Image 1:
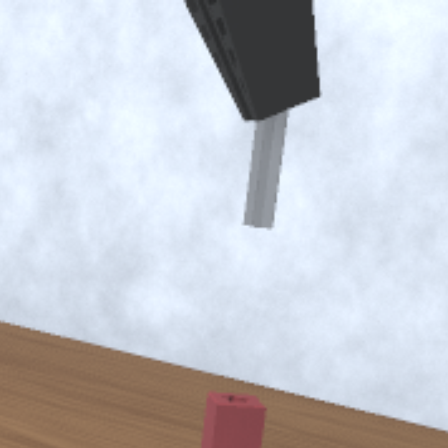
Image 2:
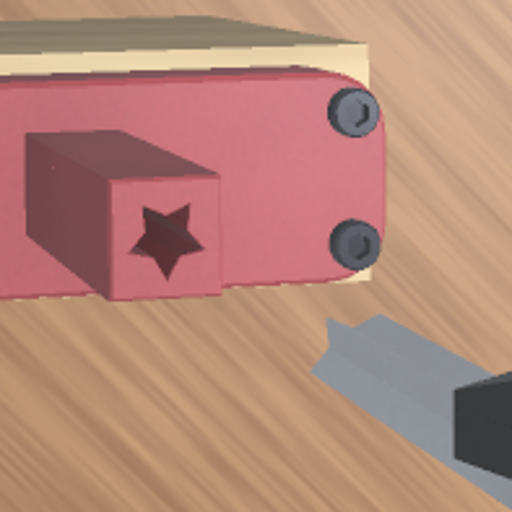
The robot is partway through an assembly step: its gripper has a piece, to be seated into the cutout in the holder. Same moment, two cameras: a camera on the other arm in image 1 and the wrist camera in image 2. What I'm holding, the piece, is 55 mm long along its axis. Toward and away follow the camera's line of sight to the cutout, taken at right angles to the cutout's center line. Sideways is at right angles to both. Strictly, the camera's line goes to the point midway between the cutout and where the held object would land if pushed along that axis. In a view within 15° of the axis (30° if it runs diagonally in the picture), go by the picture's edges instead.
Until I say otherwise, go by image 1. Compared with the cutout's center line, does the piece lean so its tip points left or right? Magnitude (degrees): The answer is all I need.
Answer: 0 degrees
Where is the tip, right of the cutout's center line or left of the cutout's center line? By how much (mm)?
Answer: 0.0 mm
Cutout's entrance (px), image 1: [236, 398]
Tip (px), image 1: [259, 226]
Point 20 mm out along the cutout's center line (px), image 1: [246, 322]
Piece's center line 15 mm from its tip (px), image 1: [267, 163]
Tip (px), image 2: [353, 354]
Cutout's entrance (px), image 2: [166, 238]
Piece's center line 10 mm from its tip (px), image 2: [415, 392]
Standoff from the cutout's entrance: 43.9 mm
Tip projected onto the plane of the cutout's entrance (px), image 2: [166, 240]
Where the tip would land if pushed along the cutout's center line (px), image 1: [236, 398]
